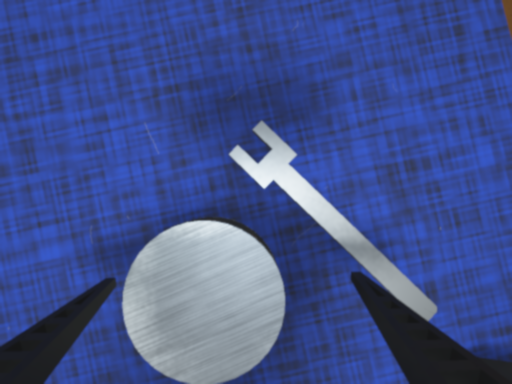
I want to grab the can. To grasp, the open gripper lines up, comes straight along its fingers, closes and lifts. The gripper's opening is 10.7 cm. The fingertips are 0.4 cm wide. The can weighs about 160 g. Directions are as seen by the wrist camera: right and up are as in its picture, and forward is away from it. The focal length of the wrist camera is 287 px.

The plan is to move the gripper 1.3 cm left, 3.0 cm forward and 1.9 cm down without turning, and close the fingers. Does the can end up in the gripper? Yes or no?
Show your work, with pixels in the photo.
Open fingertips: (119, 298) and (310, 293)
Their height above the table: 2.4 cm
Way in: clear.
The fingers overlap it by 1.2 cm from their tips.
Width at the pads: 8.4 cm
Once gripped, the pads press on it head-on.
Weight: about 160 g
Center of mass: (209, 291)
The pads can hold that.
Answer: Yes
